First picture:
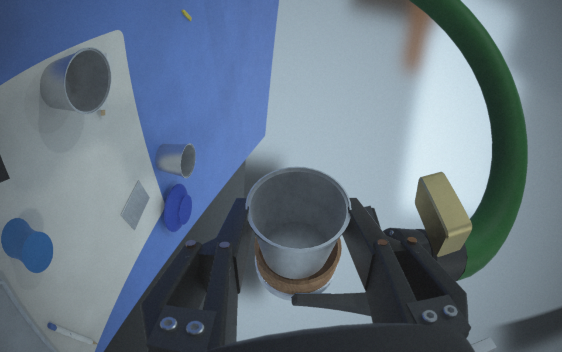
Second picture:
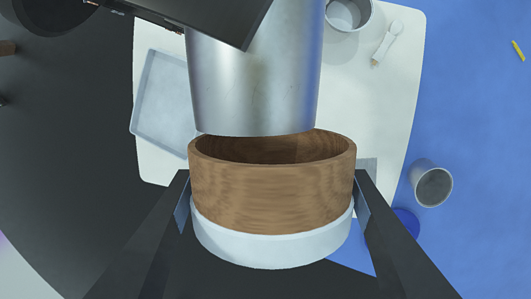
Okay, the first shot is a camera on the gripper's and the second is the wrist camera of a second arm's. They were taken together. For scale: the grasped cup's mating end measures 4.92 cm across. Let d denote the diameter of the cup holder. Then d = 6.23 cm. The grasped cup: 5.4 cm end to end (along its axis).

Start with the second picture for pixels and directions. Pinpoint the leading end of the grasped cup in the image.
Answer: (255, 124)
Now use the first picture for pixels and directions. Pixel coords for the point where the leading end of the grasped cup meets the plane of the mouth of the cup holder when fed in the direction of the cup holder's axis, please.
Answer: (295, 251)
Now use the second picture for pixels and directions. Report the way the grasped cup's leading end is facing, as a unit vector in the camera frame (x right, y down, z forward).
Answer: [0.01, 0.96, 0.27]
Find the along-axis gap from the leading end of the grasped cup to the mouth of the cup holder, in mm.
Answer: 5.8 mm
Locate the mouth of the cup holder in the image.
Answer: (272, 139)
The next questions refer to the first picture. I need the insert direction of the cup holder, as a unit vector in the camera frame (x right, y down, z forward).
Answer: [0.00, 0.71, 0.71]
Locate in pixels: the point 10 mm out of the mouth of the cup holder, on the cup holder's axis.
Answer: (299, 237)
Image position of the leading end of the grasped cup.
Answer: (295, 248)
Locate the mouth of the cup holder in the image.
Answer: (298, 243)
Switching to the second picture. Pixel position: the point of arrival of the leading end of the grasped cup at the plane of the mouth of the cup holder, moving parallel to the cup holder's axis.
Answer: (255, 137)
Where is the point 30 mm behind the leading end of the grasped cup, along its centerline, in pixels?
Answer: (254, 51)
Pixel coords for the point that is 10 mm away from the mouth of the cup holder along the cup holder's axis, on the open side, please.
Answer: (272, 115)
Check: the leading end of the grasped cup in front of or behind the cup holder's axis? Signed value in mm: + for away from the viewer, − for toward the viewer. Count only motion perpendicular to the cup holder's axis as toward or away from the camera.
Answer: 3.1
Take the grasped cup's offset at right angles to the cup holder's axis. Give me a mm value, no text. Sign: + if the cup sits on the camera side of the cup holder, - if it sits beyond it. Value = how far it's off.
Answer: -3.1
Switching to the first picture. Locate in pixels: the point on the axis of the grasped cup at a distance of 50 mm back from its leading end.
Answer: (298, 207)
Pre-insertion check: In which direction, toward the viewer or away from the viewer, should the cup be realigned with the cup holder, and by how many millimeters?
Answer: Away from the viewer, 7.3 mm
